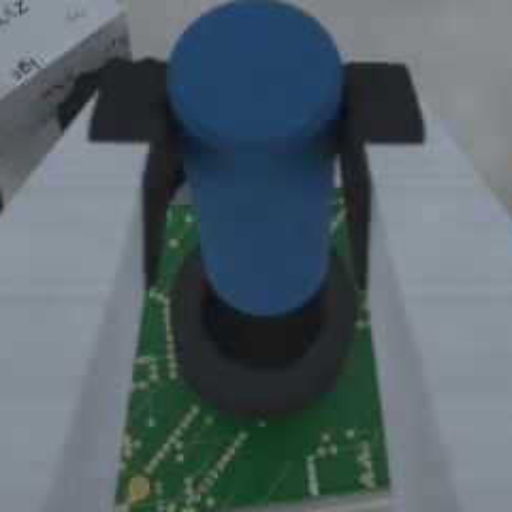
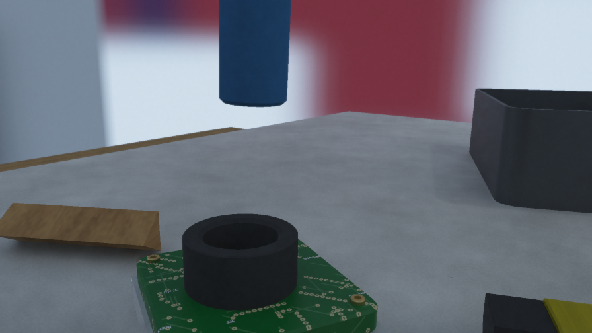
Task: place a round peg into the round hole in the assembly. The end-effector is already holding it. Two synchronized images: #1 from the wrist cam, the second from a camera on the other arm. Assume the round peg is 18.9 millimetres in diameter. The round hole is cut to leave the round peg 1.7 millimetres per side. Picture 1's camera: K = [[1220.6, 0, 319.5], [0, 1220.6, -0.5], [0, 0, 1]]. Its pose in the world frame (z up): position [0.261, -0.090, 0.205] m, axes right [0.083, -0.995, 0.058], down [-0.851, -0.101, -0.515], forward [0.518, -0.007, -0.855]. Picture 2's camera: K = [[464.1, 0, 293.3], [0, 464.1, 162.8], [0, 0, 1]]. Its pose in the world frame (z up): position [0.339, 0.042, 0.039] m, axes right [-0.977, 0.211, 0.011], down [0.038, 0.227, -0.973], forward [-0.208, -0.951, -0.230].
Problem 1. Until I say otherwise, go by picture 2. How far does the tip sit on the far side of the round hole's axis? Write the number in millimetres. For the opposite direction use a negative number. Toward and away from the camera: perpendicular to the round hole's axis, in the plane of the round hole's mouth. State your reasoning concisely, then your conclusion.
Picture 2: tip at [253, 102], round hole at [240, 232]
Picture 1: tip at [266, 255], round hole at [263, 305]
Let g be the gap along the axis, d the offset away from picture 2's camera, and s the offset to the right in picture 2
s ≈ 4.0 mm
In picture 2 it looks 35.6 mm out along the axis: 0.93 g + 0.37 d - 0.01 s = 35.6
In picture 1 it looks 0.0 mm across the axis (right is positive): 0.99 d - 0.16 s = 0.0
Solving: g = 38.1 mm, d = 0.6 mm
So: 0.6
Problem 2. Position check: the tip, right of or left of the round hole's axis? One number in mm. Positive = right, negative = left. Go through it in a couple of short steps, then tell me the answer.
Tip at [253, 102], round hole at [240, 232]
Gap along the axis ≈ 38.1 mm
Pushed straight in, it lands at [254, 231]
Its miss has a component of 13.5 px right
Scale that way ≈ 3.39 px/mm
Offset = 13.5 / 3.39 = 4.0 mm
So: 4.0
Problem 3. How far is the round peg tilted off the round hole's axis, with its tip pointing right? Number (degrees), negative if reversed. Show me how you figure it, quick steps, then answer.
Tip at [253, 102]
20 mm back along its center line: [254, 28]
If it were straight, that would be at [252, 28]
The difference has a component of 2.3 px right
At about 3.75 px/mm, that's 2.3 / 3.75 = 0.6 mm
Its back end leans asin(0.6 / 20) = 2° that way, so its tip points left
So: -2
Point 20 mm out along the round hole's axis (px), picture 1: [265, 269]
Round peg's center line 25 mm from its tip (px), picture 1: [262, 197]
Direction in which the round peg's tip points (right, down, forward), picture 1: [-0.02, 0.50, 0.87]
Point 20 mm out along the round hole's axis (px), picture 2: [239, 166]
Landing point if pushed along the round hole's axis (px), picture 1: [262, 327]
